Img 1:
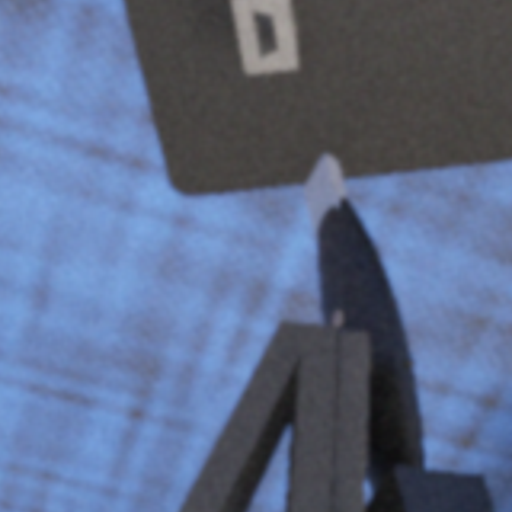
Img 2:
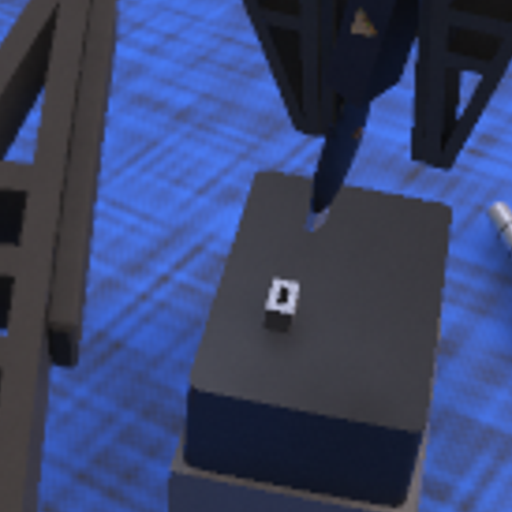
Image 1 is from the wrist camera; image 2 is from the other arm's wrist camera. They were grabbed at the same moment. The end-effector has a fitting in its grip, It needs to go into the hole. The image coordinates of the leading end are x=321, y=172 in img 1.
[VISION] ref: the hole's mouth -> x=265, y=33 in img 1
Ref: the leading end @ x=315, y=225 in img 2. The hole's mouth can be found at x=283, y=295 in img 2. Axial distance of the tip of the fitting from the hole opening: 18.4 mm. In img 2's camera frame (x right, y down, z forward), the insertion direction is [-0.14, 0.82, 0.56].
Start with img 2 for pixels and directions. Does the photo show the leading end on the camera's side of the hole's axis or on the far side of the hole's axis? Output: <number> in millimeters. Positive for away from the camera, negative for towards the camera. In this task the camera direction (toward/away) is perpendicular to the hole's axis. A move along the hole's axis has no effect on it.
-1
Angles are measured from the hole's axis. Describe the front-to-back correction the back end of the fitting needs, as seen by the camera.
Leaning away from the camera
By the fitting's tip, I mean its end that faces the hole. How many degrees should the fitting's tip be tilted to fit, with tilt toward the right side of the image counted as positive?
6.5°
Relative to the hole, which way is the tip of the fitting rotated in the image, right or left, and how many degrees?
Left, 6.5 degrees
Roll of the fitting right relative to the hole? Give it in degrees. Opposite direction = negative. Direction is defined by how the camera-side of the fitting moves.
-30.5
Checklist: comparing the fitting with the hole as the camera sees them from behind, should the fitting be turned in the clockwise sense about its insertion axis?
No
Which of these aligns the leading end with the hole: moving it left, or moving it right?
left
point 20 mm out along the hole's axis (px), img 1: x=272, y=179
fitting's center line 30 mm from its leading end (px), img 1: x=397, y=469
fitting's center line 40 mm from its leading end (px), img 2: x=372, y=51
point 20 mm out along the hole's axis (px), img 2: x=294, y=210
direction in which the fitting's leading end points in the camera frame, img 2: [-0.24, 0.71, 0.66]
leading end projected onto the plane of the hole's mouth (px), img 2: x=303, y=304
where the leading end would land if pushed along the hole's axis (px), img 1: x=310, y=39
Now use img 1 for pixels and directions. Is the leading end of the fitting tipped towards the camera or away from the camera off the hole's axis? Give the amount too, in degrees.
towards, 6.6°
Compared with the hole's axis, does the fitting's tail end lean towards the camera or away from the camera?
away
